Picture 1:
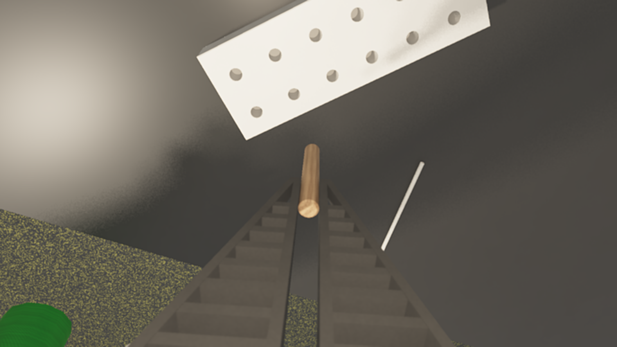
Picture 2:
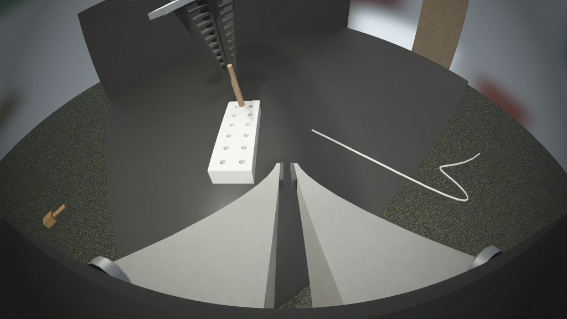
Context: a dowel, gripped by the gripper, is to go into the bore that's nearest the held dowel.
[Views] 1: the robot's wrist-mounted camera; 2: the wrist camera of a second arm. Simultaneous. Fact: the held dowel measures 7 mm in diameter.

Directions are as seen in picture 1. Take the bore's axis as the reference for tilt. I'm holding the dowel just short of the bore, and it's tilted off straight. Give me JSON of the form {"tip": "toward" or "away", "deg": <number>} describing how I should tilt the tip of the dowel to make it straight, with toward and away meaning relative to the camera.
{"tip": "toward", "deg": 7}
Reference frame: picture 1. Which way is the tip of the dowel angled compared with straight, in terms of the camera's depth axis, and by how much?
Away from the camera, 7°
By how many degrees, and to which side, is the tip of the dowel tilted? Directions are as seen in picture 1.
7° to the right
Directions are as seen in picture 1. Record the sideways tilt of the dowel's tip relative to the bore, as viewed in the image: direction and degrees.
Right, 7°
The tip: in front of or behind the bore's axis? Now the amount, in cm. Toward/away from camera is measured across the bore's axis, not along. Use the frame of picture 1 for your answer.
Behind, 0.63 cm
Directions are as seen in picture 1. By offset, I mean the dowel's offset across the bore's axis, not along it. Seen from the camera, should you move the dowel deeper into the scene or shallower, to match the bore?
Shallower
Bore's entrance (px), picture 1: [294, 94]
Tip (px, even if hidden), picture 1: [312, 150]
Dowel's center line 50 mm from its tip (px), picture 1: [309, 202]
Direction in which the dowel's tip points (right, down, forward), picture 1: [0.04, -0.42, 0.91]
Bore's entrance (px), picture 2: [244, 147]
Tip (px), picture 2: [242, 105]
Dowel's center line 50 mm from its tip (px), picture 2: [229, 69]
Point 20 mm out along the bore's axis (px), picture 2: [242, 136]
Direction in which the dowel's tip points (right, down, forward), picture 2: [0.13, 0.59, 0.80]
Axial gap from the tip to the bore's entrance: 6.91 cm
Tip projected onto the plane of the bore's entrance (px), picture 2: [248, 147]
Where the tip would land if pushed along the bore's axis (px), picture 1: [298, 103]
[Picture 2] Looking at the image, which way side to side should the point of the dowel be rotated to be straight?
Left
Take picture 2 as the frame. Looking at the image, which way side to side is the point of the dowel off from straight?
Right
